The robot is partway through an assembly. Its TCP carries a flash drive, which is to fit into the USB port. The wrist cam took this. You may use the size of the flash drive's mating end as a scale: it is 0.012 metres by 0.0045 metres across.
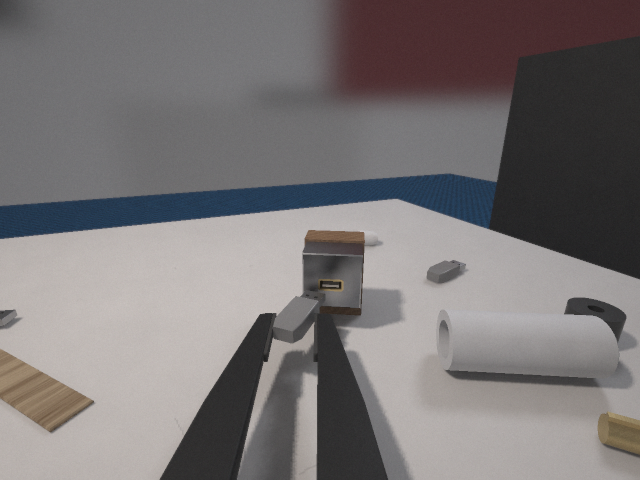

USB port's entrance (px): [330, 285]
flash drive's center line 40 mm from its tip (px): [283, 334]
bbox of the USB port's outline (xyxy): [319, 280, 341, 289]
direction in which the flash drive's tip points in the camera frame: [0.38, -0.33, 0.87]
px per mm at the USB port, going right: 1.7
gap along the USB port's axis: 0.5 cm
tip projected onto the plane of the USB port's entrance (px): [316, 291]

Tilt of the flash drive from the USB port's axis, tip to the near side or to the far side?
near side

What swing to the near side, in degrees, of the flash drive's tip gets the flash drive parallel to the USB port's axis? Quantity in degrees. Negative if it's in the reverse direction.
-4

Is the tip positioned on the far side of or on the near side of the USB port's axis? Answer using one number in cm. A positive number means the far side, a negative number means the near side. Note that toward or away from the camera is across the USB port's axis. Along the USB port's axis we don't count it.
0.6

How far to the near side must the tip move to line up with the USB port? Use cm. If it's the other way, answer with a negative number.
0.6

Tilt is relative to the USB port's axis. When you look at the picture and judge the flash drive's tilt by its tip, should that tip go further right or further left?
The tip should go further left.

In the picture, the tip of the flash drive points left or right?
right
